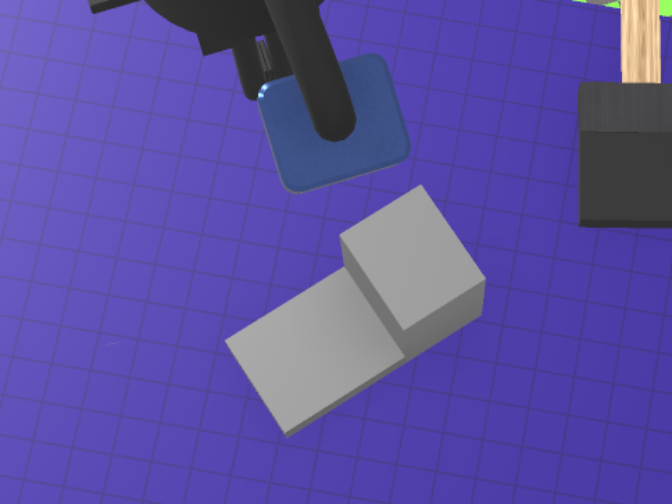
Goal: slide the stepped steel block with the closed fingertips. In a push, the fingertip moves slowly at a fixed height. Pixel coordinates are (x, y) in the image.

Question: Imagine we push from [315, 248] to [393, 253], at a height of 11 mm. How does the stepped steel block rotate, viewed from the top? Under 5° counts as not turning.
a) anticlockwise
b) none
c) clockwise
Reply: c
